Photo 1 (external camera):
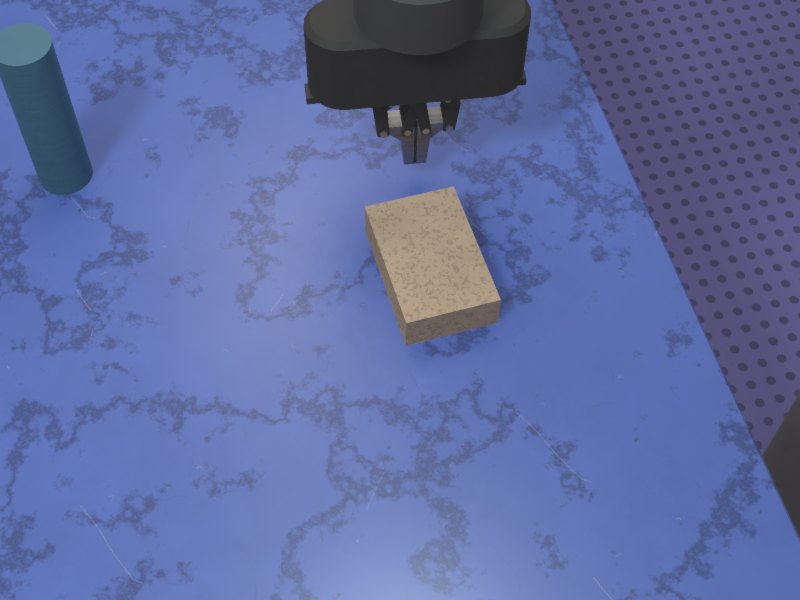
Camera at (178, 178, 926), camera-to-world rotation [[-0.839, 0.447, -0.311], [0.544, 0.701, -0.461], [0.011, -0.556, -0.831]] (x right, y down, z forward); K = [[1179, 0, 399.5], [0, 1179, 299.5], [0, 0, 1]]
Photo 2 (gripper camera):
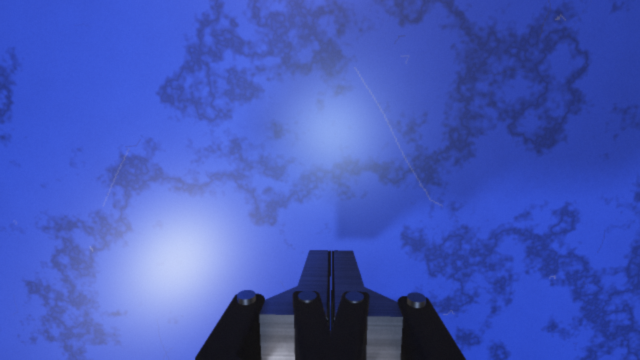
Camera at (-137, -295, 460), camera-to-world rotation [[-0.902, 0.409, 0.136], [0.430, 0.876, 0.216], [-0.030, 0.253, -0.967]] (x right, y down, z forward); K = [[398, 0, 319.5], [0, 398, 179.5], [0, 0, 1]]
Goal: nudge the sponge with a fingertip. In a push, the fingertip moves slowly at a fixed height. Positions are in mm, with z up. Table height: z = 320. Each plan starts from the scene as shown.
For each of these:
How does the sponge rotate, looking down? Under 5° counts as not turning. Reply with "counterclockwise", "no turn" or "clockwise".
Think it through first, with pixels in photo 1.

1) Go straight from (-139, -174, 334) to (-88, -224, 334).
Center of mass: (430, 264)
Path: (506, 207) to (396, 189)
Looking along the push, its line passes 53 mm right of the center of mass.
Pushing on the right turns it counterclockwise.
Answer: counterclockwise

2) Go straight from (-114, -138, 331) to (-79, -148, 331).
Center of mass: (430, 264)
Path: (507, 266) to (451, 279)
Looking along the push, its line passes 14 mm left of the center of mass.
Pushing on the left turns it clockwise.
Answer: clockwise

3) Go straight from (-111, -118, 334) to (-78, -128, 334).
Center of mass: (430, 264)
Path: (522, 287) to (468, 301)
Looking along the push, its line passes 34 mm left of the center of mass.
Pushing on the left turns it clockwise.
Answer: clockwise
